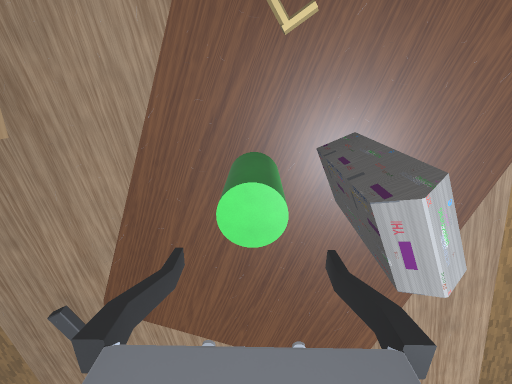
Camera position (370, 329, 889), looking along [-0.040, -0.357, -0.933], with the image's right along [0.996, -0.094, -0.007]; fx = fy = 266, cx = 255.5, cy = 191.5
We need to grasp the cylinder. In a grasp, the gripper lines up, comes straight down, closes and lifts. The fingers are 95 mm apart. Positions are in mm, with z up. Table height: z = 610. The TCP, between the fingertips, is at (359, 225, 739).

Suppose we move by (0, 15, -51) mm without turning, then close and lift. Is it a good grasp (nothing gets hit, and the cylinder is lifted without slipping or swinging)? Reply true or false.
true
